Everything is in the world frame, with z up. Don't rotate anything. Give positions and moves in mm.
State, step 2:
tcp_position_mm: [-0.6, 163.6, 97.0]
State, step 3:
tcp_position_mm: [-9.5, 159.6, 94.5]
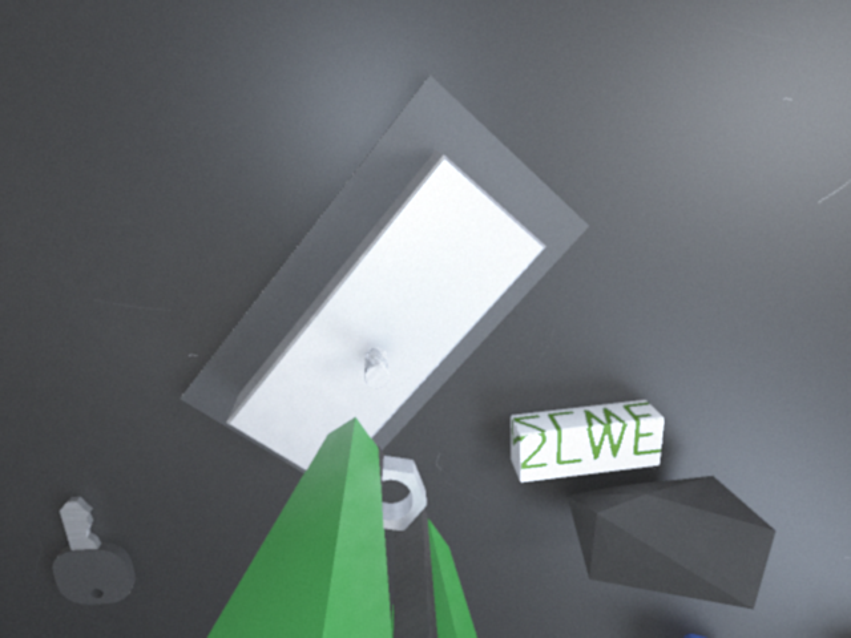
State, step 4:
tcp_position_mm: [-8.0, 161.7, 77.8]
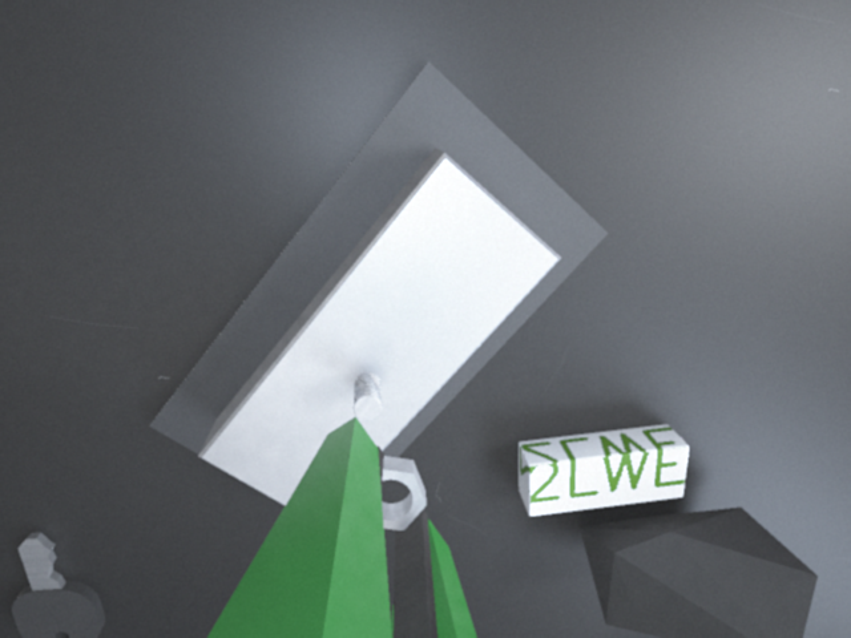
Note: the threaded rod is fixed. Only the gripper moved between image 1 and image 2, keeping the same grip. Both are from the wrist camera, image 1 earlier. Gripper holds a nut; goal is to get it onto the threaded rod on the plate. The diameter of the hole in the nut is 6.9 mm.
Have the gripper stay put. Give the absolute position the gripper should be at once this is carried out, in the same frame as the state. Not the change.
[-8.0, 161.7, 77.8]
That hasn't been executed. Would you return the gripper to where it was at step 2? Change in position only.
[7.4, 1.9, 19.2]
